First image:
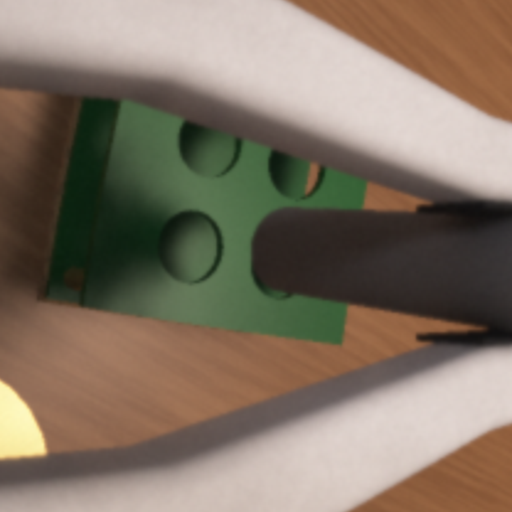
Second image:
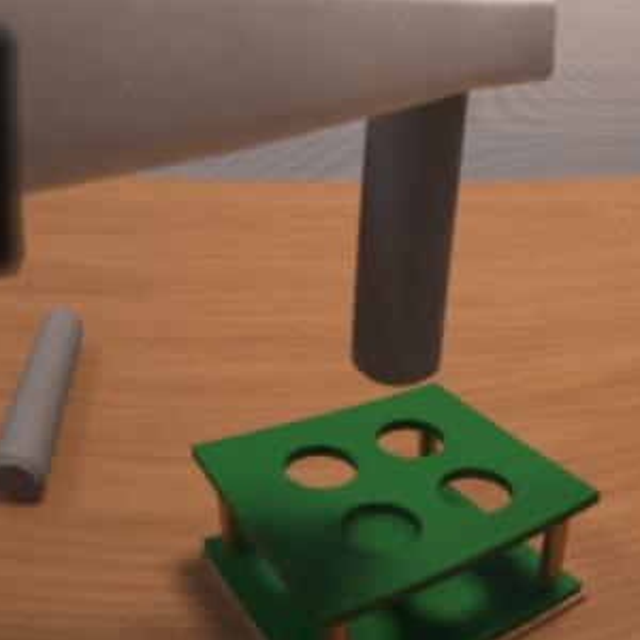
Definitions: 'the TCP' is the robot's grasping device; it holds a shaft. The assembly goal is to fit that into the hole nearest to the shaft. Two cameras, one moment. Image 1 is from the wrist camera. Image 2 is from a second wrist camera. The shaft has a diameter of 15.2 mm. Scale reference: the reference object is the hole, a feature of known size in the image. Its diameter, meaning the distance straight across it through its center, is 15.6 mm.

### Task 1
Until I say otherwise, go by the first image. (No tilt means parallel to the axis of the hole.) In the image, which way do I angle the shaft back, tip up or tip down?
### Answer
Tip down
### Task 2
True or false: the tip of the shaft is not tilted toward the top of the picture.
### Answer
False
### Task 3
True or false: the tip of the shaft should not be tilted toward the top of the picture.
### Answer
True
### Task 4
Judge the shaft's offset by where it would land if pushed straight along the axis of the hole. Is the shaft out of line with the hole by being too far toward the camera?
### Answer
No
